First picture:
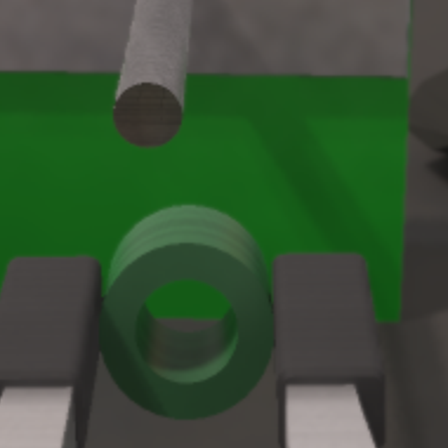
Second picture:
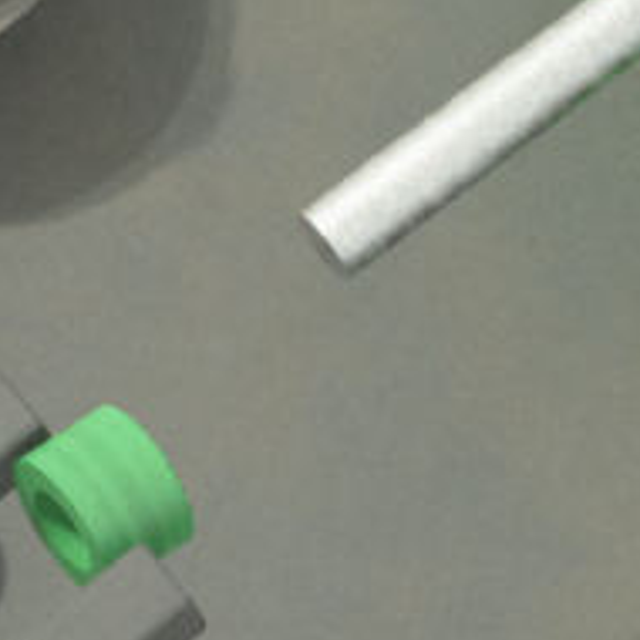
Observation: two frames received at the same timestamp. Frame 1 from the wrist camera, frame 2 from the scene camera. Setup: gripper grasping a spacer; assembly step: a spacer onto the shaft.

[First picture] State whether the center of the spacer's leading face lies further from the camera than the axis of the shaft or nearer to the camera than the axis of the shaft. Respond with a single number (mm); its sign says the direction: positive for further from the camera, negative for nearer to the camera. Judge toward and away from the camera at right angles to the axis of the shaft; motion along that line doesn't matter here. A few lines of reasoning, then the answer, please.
The first picture: leading end at (188, 284), shaft at (147, 115)
The second picture: leading end at (146, 472), shaft at (322, 247)
Let g be the gap along the axis, d the offset away from the first picture's camera, and s the offset to the right in the first picture
s ≈ 6.6 mm
In the first picture it looks 16.2 mm out along the axis: 0.43 g + 0.9 d - 0.04 s = 16.2
In the second picture it looks 28.5 mm out along the axis: 0.98 g + 0.19 d - 0.06 s = 28.5
Solving: g = 28.6 mm, d = 4.6 mm
=> 4.6

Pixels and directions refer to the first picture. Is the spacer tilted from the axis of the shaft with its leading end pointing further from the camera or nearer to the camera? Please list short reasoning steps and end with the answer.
If it were straight, the spacer would be seen about 33° from end-on
It's seen about 22° from end-on
Its rear end leans 33 - 22 = 11° nearer to the camera, so its leading end points further from the camera
=> Further

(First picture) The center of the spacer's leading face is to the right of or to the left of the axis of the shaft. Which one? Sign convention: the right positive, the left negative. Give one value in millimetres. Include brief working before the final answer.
Leading end at (188, 284), shaft at (147, 115)
Gap along the axis ≈ 28.6 mm
Pushed straight on, it lands at (196, 153)
Its miss has a component of 52.0 px to the right
Scale that way ≈ 7.82 px/mm
Offset = 52.0 / 7.82 = 6.6 mm
=> 6.6

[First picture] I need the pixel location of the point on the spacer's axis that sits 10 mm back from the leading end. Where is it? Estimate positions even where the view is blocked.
(186, 327)

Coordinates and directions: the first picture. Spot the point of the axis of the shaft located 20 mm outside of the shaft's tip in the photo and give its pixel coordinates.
(135, 195)

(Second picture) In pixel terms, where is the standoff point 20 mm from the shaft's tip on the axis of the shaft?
(171, 361)

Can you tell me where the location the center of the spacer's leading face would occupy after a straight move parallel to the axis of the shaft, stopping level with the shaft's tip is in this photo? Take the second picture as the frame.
(363, 307)

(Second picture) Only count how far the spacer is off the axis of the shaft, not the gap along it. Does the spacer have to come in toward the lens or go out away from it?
in

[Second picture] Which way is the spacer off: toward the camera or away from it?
Away from the camera, 2.2 mm.
